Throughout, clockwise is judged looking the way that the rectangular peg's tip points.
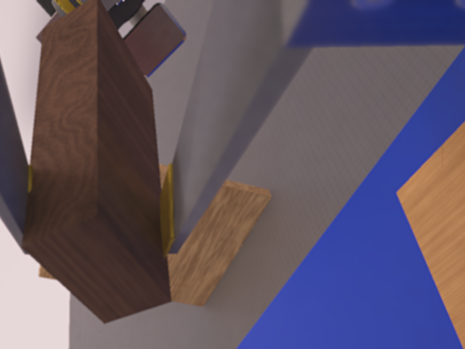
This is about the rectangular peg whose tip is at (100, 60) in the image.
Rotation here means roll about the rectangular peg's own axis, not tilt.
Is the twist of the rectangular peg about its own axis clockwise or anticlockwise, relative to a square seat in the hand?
Anticlockwise
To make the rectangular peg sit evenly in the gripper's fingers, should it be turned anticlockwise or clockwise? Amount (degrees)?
Clockwise, 31°
